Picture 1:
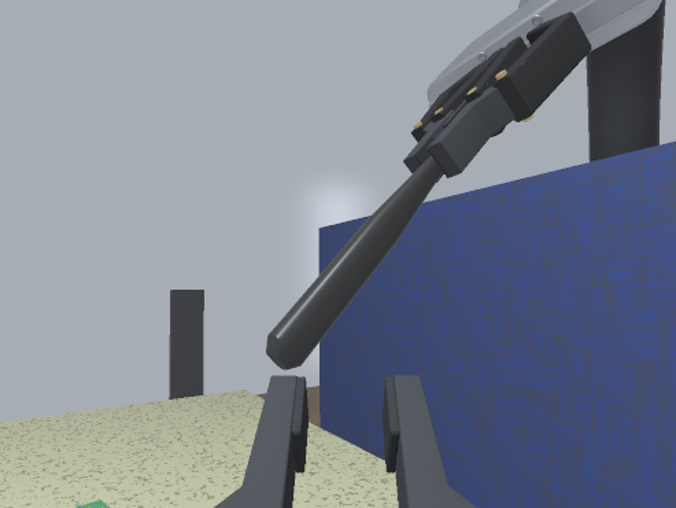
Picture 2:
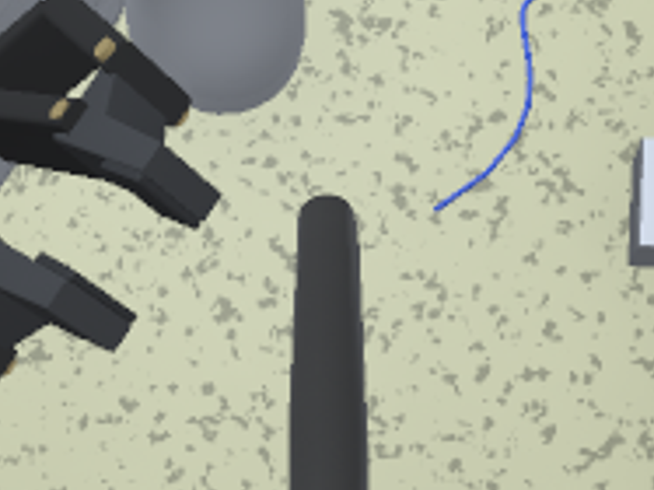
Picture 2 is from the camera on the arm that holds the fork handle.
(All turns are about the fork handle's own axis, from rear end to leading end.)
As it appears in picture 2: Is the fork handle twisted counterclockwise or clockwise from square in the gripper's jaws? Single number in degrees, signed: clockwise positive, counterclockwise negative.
-9
